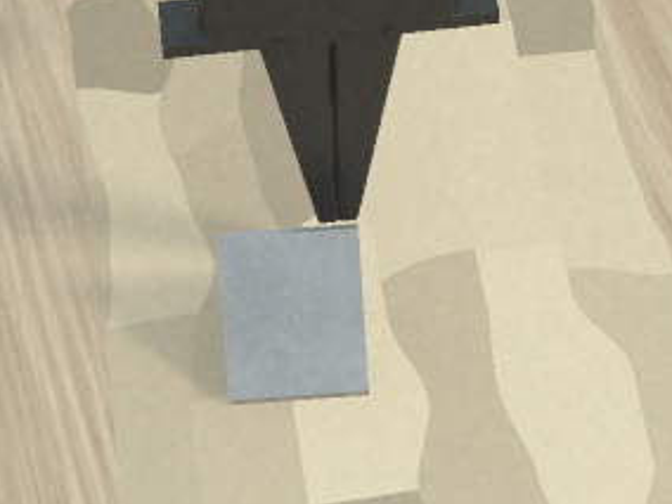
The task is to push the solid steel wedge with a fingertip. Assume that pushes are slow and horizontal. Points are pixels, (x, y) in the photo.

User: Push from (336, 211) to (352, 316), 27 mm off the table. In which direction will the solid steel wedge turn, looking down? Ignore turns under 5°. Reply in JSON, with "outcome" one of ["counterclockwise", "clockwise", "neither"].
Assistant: {"outcome": "clockwise"}

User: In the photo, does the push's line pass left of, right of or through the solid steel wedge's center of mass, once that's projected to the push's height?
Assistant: Right of it

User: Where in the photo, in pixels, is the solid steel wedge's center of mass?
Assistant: (292, 311)

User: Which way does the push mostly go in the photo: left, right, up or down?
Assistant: down
